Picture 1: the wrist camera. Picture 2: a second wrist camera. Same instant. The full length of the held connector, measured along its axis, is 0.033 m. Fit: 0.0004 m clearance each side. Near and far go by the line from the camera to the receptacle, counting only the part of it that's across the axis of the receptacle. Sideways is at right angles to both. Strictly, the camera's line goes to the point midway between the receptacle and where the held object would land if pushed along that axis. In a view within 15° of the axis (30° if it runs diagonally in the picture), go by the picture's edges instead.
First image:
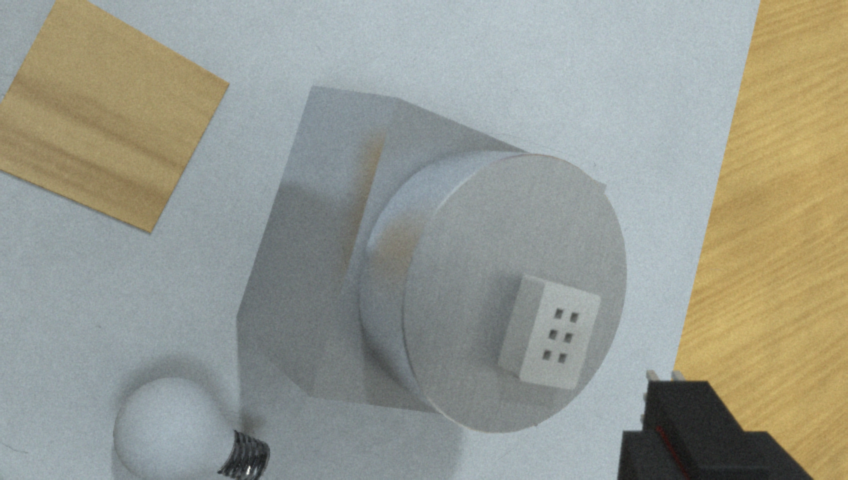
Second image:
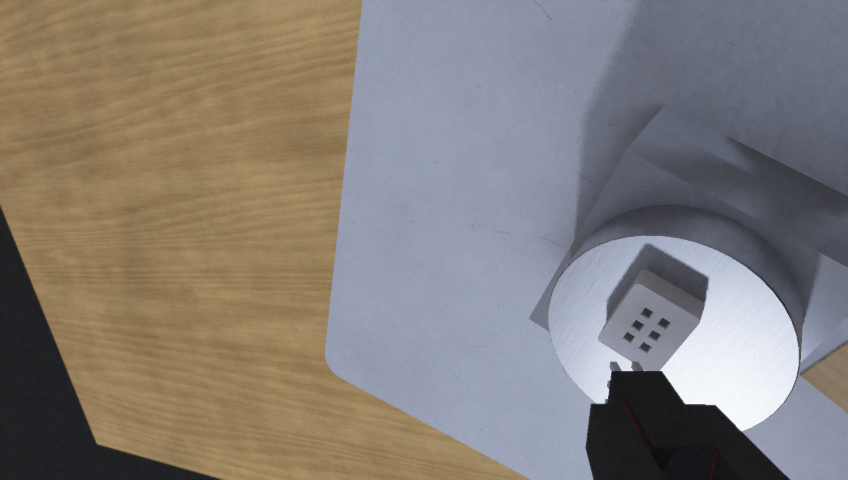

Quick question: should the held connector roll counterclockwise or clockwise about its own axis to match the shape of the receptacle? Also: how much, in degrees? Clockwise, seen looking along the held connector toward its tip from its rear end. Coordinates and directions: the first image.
Clockwise, 21 degrees
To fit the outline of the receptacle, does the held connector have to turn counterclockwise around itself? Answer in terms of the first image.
No
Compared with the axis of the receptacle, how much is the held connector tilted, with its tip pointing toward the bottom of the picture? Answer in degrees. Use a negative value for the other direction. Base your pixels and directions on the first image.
-22
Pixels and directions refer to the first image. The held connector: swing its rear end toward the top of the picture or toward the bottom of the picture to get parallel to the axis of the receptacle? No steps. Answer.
Up
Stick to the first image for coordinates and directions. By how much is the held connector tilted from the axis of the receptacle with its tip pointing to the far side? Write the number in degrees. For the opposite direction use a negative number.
+24
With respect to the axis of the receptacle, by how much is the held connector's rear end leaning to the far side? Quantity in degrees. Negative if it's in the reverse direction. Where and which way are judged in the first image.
-24
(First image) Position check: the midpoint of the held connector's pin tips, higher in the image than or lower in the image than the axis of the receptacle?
Lower
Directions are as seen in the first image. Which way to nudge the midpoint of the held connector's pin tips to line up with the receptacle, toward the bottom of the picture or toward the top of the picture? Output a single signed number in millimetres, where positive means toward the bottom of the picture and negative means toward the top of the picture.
-3.8
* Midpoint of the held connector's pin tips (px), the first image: (659, 395)
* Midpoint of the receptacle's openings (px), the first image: (561, 337)
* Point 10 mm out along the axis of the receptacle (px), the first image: (591, 348)
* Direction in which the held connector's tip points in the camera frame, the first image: [-0.01, -0.33, 0.94]
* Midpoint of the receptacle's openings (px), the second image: (645, 330)
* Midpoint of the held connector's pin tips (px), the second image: (621, 383)
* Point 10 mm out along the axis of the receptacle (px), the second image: (637, 350)
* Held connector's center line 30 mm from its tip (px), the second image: (671, 471)
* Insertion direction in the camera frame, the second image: [0.51, -0.42, 0.76]
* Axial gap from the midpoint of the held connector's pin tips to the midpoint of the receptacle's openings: 29.7 mm
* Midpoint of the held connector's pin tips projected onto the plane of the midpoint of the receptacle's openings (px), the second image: (649, 318)
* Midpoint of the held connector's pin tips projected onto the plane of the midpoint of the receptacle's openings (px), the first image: (560, 354)
